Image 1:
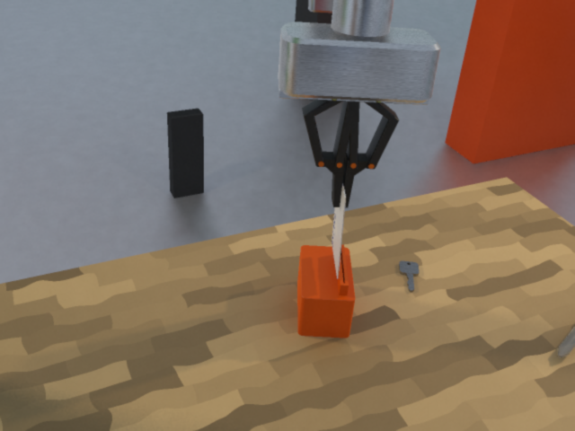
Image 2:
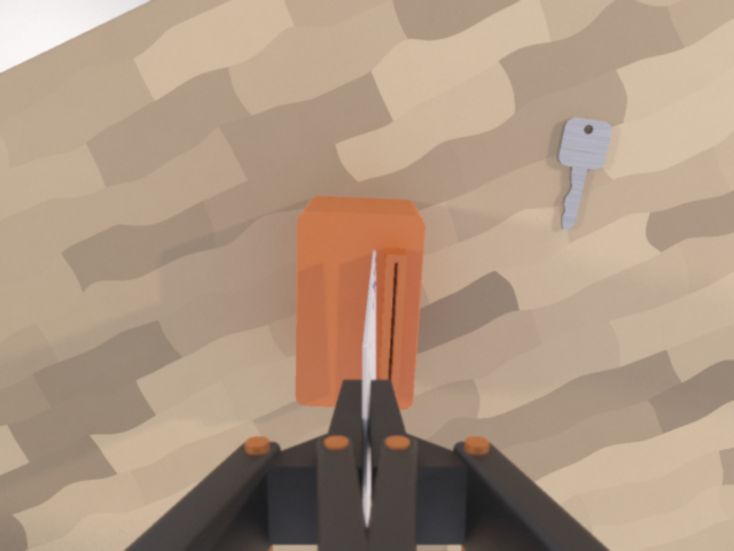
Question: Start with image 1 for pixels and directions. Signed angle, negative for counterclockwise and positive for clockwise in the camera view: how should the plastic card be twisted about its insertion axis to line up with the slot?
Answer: 2°

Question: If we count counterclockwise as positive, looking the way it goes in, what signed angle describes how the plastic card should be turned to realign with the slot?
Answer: -2°

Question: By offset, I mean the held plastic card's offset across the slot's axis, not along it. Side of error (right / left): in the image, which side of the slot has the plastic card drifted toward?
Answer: Left

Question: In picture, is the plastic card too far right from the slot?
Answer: No

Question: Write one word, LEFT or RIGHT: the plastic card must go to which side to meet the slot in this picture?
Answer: RIGHT

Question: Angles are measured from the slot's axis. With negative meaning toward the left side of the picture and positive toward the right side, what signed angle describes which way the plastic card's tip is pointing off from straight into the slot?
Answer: +2°

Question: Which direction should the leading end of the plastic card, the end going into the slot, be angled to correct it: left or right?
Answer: left

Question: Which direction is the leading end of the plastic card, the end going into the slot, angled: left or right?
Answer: right

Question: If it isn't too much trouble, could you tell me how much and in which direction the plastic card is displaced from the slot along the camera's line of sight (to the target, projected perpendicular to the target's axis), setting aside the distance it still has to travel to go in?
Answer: 3.7 mm away from the camera
